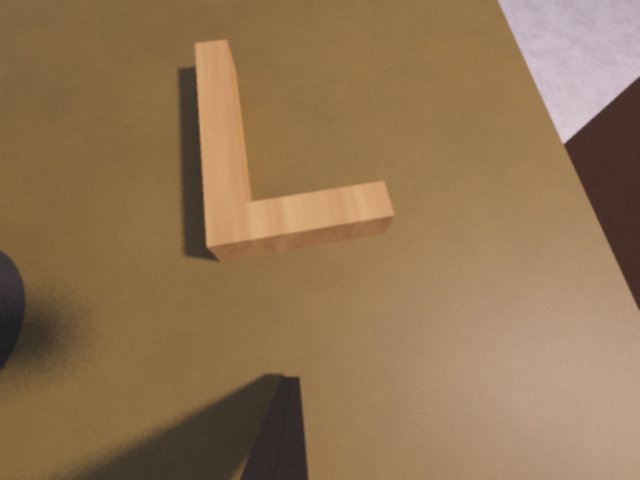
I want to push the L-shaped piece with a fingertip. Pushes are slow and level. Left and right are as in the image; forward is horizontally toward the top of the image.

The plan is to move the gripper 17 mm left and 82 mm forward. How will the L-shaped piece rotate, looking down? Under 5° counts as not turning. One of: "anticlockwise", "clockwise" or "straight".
straight

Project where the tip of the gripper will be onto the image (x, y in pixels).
(261, 199)

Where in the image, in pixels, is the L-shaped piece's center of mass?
(254, 166)

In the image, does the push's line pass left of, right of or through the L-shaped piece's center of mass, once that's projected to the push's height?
Through it
